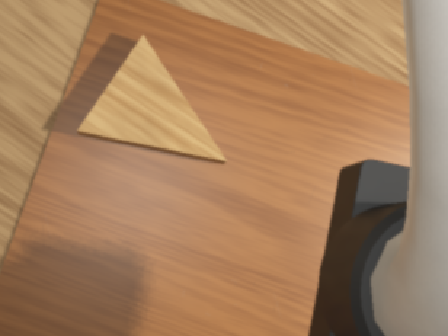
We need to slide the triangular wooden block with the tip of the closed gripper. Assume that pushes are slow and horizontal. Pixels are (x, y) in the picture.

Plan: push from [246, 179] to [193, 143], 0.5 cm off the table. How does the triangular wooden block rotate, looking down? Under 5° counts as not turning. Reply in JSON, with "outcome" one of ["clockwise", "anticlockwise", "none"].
{"outcome": "none"}
